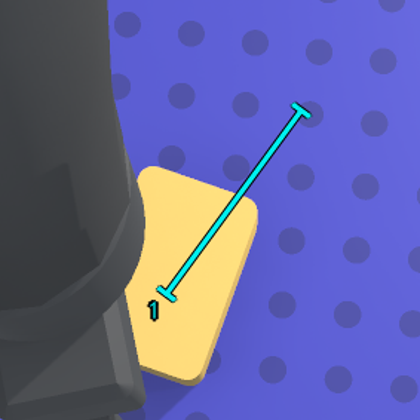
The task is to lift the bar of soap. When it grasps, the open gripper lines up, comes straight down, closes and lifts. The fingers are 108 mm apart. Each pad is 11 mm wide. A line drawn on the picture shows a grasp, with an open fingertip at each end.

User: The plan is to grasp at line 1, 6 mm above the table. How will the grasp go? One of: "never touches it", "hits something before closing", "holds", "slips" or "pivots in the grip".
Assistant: hits something before closing
